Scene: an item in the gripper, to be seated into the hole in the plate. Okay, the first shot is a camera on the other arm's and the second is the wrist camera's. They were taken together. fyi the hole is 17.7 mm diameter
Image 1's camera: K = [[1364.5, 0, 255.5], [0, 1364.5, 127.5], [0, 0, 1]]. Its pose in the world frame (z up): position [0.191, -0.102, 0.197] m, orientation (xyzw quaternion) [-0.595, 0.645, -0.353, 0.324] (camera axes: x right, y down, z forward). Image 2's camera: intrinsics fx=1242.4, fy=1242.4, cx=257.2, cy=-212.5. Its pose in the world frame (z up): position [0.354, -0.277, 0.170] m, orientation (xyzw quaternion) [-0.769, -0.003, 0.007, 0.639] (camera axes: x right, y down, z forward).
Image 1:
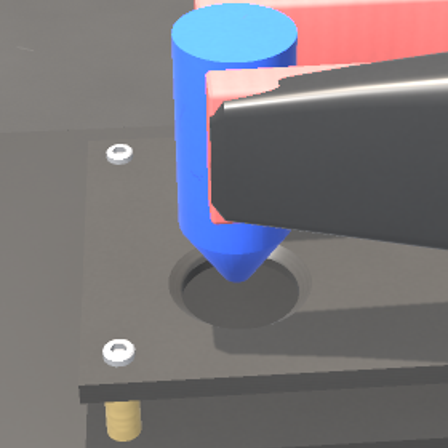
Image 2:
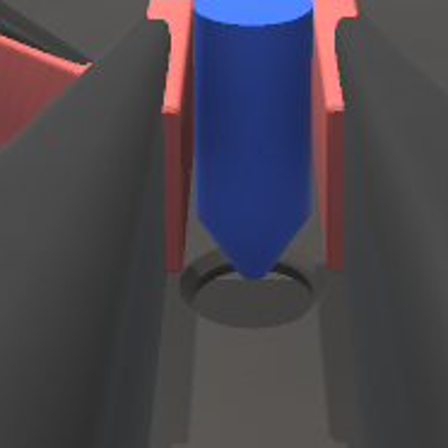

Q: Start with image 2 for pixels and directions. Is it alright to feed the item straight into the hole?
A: Yes. It's lined up and straight, so push it straight in.
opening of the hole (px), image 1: (240, 281)
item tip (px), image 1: (237, 273)
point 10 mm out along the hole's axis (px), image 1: (239, 227)
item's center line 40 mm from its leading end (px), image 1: (234, 37)
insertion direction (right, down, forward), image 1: [0.00, 0.84, 0.54]
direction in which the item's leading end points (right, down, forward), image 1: [0.00, 0.84, 0.54]
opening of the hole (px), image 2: (253, 283)
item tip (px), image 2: (253, 271)
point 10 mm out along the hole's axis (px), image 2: (252, 219)
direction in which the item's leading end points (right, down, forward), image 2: [0.00, 0.98, 0.18]
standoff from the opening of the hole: 1.5 mm
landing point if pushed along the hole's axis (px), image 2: (253, 281)
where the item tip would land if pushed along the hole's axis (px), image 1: (237, 281)

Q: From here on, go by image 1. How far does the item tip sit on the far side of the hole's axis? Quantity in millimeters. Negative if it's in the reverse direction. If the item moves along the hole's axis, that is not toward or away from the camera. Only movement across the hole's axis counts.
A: 0.0
